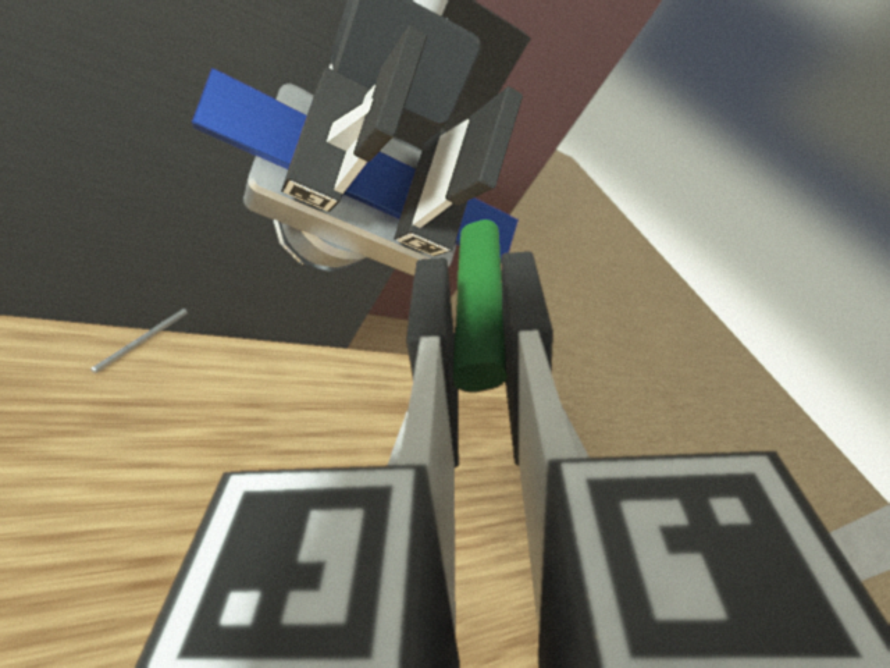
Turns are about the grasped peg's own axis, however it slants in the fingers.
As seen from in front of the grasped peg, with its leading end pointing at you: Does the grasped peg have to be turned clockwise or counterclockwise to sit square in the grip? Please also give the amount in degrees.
counterclockwise, 15°
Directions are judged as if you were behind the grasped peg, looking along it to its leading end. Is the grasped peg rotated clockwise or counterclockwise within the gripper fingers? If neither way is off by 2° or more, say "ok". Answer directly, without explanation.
counterclockwise
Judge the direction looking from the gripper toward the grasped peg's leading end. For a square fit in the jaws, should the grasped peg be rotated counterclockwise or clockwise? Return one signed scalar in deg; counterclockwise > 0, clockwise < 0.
-15
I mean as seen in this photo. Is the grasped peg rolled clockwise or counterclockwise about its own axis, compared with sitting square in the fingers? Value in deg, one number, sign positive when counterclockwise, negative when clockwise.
15
